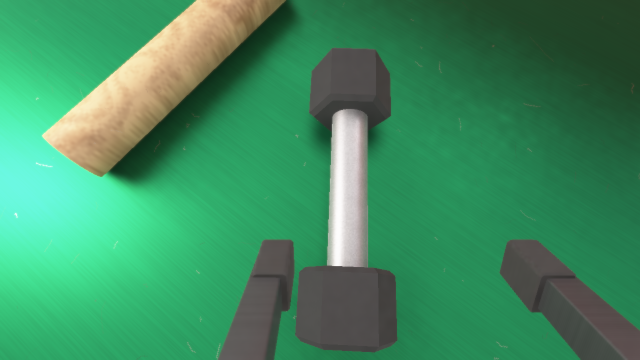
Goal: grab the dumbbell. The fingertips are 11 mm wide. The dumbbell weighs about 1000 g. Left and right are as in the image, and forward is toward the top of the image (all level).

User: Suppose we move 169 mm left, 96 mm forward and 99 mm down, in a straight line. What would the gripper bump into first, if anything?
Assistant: The rod
